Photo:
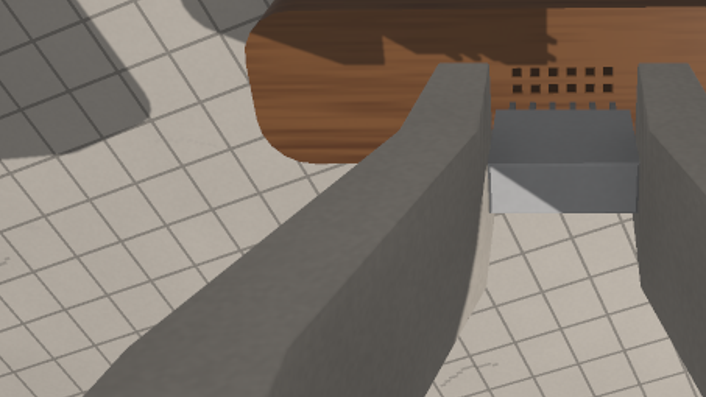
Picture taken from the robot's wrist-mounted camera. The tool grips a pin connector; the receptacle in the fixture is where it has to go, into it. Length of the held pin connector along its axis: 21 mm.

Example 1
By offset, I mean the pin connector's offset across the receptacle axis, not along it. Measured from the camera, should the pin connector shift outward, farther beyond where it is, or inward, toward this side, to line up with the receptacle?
Outward

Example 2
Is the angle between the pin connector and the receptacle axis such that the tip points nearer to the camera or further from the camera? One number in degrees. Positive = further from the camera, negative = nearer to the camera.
5

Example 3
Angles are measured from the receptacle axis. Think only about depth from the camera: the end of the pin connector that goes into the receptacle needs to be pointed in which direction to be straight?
Toward the camera
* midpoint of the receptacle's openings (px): [562, 80]
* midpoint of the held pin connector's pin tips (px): [562, 114]
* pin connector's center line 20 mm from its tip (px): [563, 183]
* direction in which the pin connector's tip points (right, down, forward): [-0.01, -0.43, 0.90]
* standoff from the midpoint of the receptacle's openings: 11.6 mm
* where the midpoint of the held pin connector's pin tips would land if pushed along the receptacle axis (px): [562, 75]
